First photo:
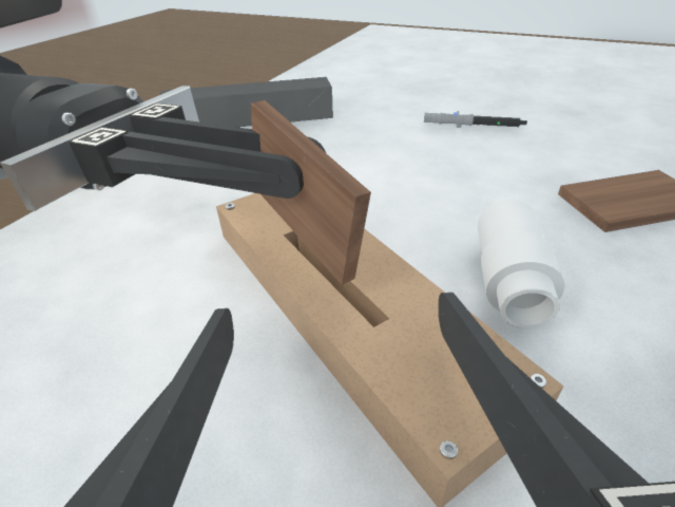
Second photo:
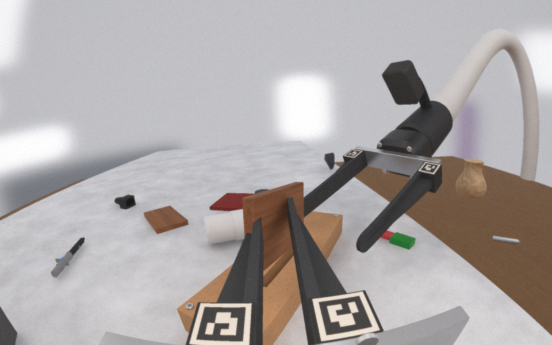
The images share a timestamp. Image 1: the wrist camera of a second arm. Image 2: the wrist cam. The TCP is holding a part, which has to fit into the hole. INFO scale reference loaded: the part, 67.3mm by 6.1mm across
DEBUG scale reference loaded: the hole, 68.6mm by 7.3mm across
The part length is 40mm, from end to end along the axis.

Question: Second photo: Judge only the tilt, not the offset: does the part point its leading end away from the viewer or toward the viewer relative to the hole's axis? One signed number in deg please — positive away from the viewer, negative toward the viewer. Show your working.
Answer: If it were straight, the part would be seen about 58° from end-on
It's seen about 67° from end-on
Its top leans 67 - 58 = 9° away from the viewer, so its leading end points toward the viewer
=> -9
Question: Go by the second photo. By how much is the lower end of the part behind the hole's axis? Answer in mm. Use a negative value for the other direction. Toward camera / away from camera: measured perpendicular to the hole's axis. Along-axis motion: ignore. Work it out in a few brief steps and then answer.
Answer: The second photo: leading end at [280, 252], hole at [286, 257]
The first photo: leading end at [299, 229], hole at [330, 271]
Let g be the gap along the axis, d the offset away from the second photo's camera, and s the offset to the right in the second photo
s ≈ -3.4 mm
In the second photo it looks 3.5 mm out along the axis: 0.84 g + 0.55 d + 0.01 s = 3.5
In the first photo it looks -11.5 mm across the axis (right is positive): 0.86 d - 0.52 s = -11.5
Solving: g = 14.3 mm, d = -15.4 mm
=> -15.4
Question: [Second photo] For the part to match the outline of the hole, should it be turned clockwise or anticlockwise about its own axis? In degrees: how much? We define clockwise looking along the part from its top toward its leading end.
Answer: 2 degrees clockwise
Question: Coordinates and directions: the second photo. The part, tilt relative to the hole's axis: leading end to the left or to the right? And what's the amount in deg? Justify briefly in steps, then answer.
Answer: Leading end at [280, 252]
30 mm back along its center line: [279, 205]
If it were straight, that would be at [278, 207]
The difference has a component of 1.1 px to the right
At about 1.72 px/mm, that's 1.1 / 1.72 = 0.6 mm
Its top leans asin(0.6 / 30) = 1° that way, so its leading end points to the left
=> 1 degree left
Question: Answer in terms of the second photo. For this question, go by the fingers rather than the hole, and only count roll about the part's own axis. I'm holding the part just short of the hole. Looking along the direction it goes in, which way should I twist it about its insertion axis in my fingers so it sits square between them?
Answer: Counterclockwise
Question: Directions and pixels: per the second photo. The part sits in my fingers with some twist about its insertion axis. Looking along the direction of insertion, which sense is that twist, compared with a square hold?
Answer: Clockwise
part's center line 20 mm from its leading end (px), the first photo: [302, 189]
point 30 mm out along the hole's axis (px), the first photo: [327, 210]
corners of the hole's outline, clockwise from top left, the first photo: [282, 235], [296, 229], [389, 318], [373, 327]
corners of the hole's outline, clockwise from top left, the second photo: [300, 235], [308, 237], [266, 287], [255, 284]
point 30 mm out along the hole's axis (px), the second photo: [284, 219]
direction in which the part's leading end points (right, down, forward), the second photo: [0.03, 1.00, 0.07]
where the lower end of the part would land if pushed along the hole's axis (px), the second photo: [281, 270]
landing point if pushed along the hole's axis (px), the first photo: [302, 256]
